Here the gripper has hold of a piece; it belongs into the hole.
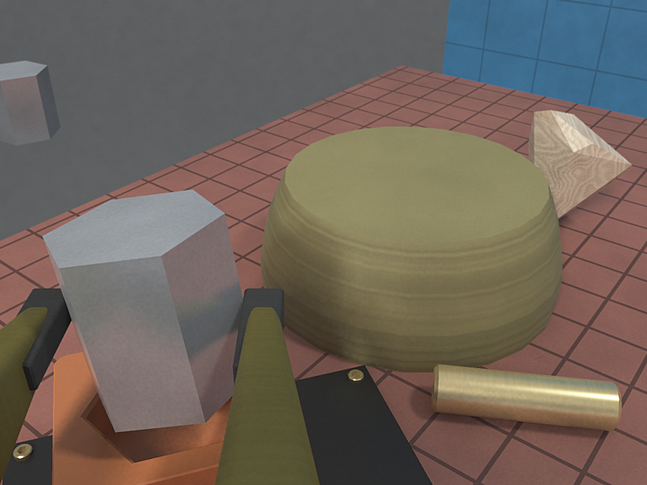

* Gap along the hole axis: 9.5 mm
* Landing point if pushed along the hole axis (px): [180, 406]
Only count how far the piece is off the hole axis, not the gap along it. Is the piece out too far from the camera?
No
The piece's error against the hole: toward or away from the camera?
Toward
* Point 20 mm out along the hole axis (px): [159, 336]
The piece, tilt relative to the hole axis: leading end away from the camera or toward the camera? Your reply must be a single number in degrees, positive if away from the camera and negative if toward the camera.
-8
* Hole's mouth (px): [169, 397]
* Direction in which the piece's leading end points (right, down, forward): [0.14, 0.89, 0.43]
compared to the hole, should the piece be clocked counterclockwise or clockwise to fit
counterclockwise
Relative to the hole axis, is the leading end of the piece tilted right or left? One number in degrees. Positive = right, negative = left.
6
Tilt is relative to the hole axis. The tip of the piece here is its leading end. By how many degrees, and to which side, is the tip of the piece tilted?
6° to the right
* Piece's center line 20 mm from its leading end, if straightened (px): [166, 314]
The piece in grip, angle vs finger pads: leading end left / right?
Right
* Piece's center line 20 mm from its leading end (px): [156, 309]
